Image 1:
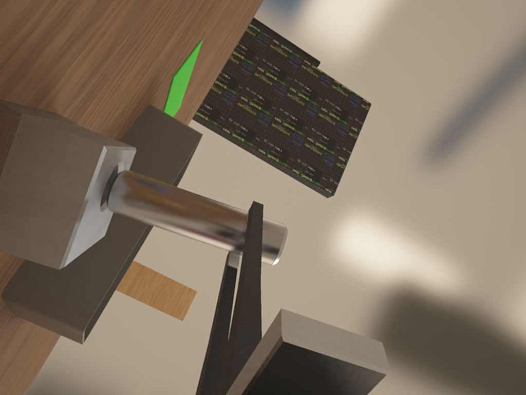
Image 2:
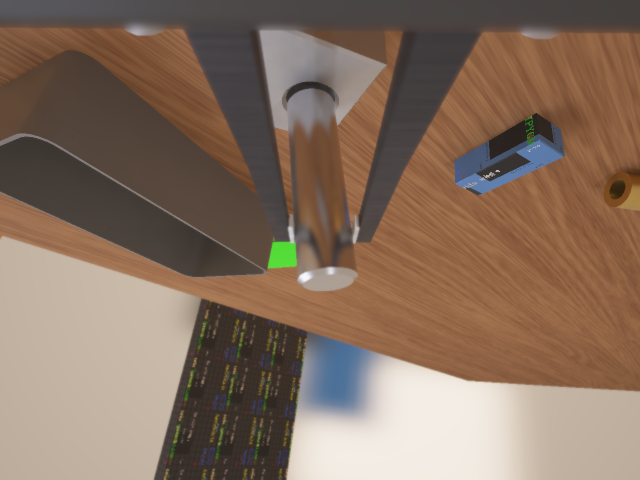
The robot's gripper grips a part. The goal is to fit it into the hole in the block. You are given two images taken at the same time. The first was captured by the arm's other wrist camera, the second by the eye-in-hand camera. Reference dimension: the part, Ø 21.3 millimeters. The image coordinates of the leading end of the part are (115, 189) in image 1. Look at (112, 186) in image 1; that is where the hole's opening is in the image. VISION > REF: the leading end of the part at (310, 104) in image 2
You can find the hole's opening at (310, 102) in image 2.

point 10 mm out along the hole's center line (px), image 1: (132, 193)
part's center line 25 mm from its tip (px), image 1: (165, 206)
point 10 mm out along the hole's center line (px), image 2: (310, 120)
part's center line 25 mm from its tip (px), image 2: (314, 148)
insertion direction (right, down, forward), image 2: [0.00, -0.93, 0.36]
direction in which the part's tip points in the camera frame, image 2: [-0.09, -0.90, 0.44]
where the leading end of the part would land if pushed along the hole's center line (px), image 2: (310, 100)
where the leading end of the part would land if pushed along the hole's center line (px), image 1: (111, 187)

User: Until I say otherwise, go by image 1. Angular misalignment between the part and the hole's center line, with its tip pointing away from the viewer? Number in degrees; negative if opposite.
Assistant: 7

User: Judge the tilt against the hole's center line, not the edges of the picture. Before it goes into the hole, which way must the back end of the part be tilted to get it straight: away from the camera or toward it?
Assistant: The back end must be tilted 7° away from the camera.

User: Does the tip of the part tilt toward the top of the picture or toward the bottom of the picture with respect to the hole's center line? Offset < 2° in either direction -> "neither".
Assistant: neither

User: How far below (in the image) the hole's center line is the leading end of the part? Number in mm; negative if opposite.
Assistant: 0.8

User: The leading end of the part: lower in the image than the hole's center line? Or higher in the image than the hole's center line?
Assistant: lower
